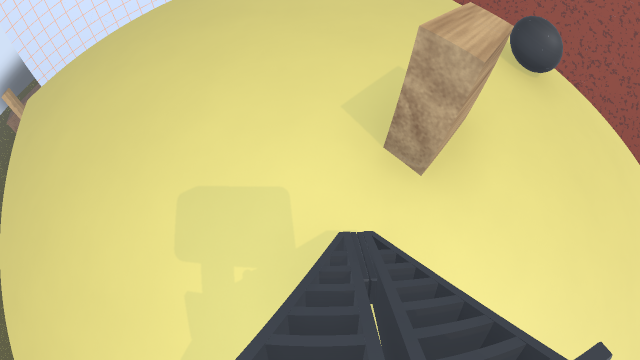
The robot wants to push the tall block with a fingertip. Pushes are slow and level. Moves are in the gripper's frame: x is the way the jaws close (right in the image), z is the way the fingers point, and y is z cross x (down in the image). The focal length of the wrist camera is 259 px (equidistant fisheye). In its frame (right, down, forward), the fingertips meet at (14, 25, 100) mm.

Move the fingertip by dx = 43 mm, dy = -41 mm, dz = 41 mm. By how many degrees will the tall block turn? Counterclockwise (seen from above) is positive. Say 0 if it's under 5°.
0

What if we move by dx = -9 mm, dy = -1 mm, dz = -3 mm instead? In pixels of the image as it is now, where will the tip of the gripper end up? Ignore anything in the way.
(332, 244)

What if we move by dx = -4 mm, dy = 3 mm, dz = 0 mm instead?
(345, 250)

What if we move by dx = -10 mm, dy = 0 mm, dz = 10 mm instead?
(329, 232)
